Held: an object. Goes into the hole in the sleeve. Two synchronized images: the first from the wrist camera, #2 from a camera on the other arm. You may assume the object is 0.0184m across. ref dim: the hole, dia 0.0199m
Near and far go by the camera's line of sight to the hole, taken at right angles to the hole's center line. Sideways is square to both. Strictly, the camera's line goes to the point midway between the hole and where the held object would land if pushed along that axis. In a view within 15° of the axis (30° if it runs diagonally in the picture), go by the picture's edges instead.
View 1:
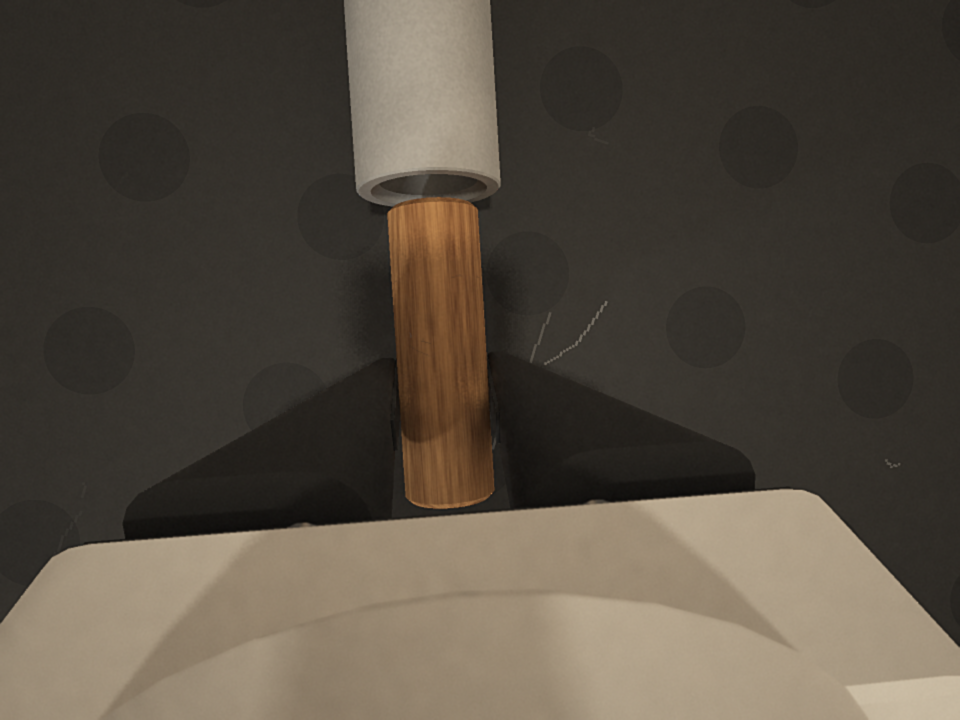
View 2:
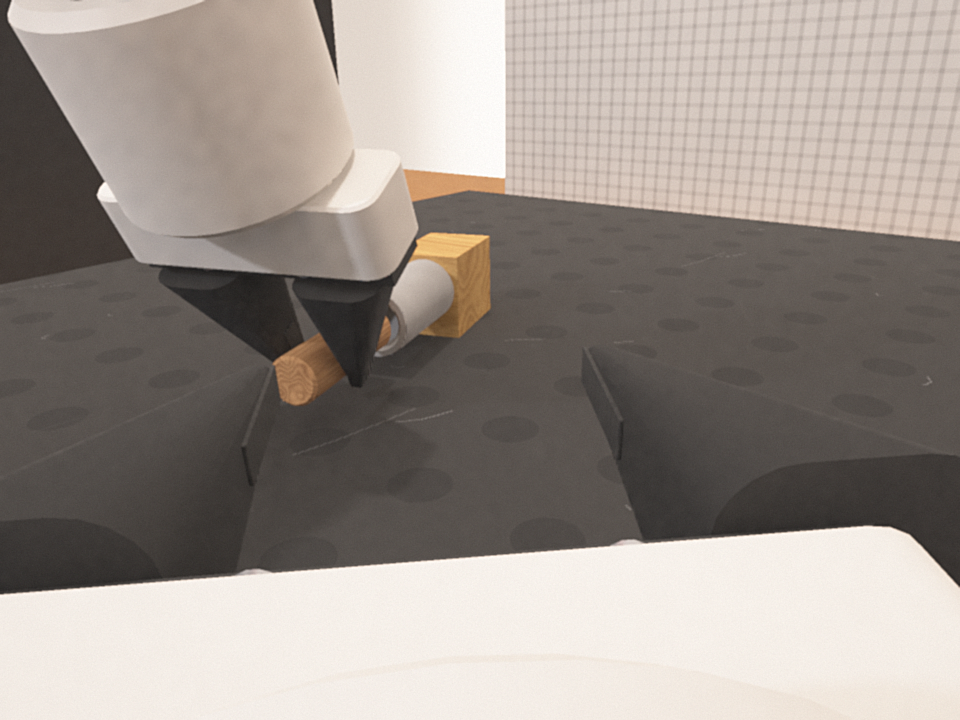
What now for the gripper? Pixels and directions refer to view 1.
It's lined up and straight, so push it straight in.
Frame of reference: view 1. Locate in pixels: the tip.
[432, 207]
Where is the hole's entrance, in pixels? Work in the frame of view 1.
[429, 191]
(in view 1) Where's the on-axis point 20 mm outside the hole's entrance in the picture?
[435, 289]
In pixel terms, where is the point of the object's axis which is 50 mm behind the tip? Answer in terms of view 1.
[447, 451]
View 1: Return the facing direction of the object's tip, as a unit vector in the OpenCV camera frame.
[-0.06, -1.00, -0.03]
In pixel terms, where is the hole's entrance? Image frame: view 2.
[374, 324]
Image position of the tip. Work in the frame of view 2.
[371, 327]
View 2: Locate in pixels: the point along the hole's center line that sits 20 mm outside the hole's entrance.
[351, 340]
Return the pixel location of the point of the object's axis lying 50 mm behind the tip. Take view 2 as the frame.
[306, 372]
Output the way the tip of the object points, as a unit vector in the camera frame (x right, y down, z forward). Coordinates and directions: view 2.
[0.32, -0.36, 0.88]
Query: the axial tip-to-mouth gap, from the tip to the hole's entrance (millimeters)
3.3 mm
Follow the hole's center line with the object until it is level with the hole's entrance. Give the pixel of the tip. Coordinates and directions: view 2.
[375, 324]
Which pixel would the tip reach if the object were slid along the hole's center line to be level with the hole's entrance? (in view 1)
[431, 191]
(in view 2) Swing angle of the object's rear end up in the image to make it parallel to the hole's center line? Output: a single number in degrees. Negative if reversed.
0
